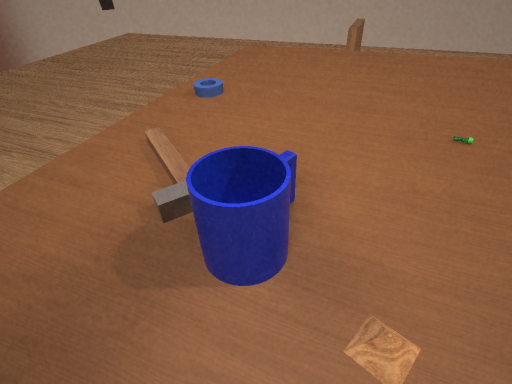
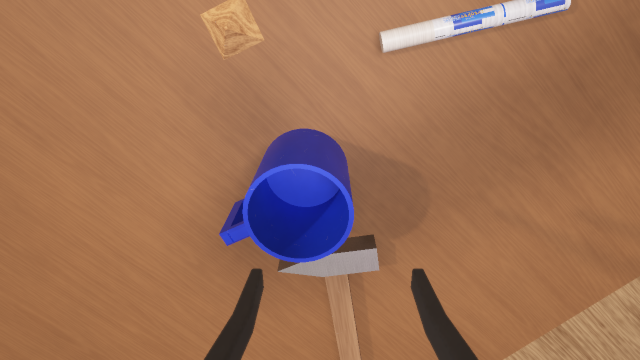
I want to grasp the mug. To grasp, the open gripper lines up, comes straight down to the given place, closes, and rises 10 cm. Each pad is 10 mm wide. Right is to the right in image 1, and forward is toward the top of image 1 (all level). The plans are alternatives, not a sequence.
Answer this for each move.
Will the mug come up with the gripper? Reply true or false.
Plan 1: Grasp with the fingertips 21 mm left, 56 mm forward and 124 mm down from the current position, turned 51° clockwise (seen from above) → true
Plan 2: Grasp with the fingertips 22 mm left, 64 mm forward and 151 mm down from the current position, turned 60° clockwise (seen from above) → true
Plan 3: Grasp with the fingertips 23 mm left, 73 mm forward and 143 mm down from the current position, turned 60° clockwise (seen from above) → true
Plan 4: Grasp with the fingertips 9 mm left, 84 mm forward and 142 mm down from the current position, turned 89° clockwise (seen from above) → true
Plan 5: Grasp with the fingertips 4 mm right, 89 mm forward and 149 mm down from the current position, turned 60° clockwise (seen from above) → false
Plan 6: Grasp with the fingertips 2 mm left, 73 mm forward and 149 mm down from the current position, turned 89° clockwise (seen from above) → true
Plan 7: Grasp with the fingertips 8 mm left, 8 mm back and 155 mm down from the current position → false
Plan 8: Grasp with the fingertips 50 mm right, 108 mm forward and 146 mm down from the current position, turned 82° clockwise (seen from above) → false
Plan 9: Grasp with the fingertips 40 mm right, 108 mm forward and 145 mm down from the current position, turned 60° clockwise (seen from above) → false
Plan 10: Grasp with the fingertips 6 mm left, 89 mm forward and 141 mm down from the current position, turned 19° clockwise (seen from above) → false
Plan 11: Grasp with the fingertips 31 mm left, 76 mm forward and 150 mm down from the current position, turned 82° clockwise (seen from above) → true
